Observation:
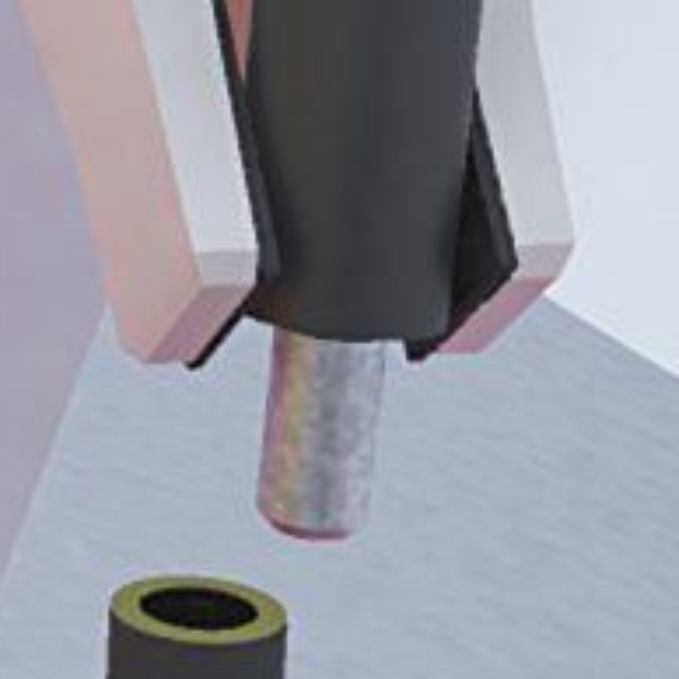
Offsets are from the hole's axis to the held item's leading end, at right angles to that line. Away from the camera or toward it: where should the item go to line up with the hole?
Toward it
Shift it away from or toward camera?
Toward
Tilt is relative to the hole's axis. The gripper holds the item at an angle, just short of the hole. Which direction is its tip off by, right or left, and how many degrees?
Left, 3 degrees
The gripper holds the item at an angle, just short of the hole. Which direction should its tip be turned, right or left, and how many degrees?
Right, 3 degrees
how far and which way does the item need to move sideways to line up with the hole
5.2 mm left
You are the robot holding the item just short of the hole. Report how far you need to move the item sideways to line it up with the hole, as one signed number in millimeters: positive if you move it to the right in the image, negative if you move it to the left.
-5.2 mm
